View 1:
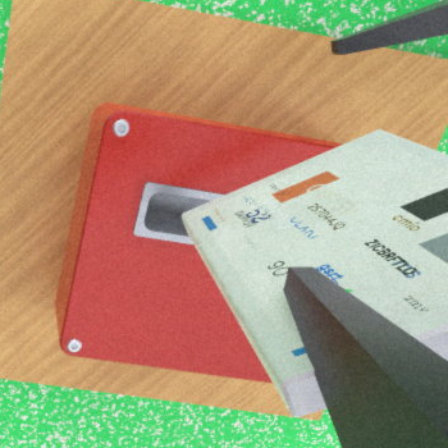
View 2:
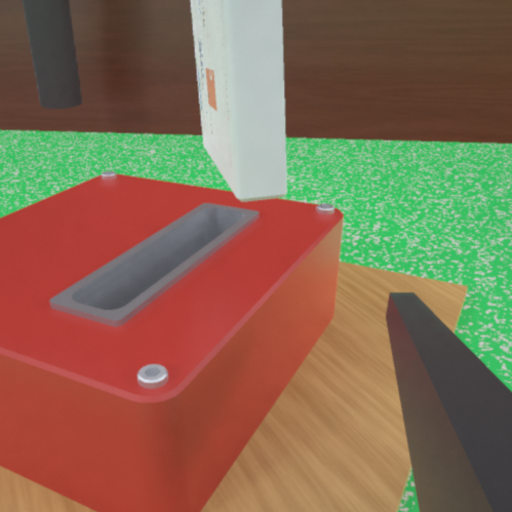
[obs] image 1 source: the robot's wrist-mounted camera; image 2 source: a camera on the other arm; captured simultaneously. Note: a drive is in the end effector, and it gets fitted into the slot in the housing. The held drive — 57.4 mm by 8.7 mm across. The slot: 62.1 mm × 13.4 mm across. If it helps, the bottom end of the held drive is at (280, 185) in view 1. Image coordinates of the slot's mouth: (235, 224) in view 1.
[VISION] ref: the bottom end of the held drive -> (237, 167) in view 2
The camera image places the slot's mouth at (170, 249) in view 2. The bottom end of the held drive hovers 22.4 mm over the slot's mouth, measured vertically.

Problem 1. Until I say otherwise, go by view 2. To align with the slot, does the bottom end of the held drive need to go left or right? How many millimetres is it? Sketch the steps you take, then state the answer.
Leading end at (237, 167), slot at (170, 249)
Gap along the axis ≈ 22.4 mm
Pushed straight in, it lands at (237, 262)
Its miss has a component of 66.3 px right
Scale that way ≈ 4.16 px/mm
Offset = 66.3 / 4.16 = 15.9 mm
So: left, 15.9 mm
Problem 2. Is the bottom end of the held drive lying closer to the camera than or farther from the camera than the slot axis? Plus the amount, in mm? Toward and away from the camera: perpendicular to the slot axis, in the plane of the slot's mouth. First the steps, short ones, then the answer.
View 2: leading end at (237, 167), slot at (170, 249)
View 1: leading end at (280, 185), slot at (235, 224)
Let g be the gap along the axis, d the offset away from view 2's camera, and s the offset to the right in view 2
s ≈ 16.0 mm
In view 2 it looks 16.6 mm out along the axis: 0.91 g + 0.41 d - 0.03 s = 16.6
In view 1 it looks -15.9 mm across the axis (down is positive): 0.84 d - 0.55 s = -15.9
Solving: g = 22.6 mm, d = -8.5 mm
So: closer, 8.5 mm
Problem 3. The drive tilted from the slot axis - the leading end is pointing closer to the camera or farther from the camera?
closer
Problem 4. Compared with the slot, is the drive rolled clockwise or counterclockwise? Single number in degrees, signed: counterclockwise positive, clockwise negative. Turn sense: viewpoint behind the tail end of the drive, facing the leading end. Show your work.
Across its leading end, its midline runs from (220, 169) to (253, 165)
Matched to the slot, that would run from (222, 167) to (252, 167)
So it's rolled about 36° counterclockwise
So: +36
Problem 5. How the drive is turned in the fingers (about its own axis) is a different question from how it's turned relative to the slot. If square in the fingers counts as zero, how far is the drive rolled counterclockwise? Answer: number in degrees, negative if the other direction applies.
+26
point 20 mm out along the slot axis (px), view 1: (259, 242)
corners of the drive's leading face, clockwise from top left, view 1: (182, 214), (378, 130), (383, 154), (190, 235)
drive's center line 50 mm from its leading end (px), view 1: (369, 256)
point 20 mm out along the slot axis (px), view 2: (164, 169)
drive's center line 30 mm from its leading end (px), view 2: (226, 9)
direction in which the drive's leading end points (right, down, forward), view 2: [0.08, 0.90, 0.43]
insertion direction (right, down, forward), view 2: [0.02, 0.86, 0.50]
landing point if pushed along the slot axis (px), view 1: (250, 171)
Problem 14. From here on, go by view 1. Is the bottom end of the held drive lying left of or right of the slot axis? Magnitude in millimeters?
right, 2.3 mm
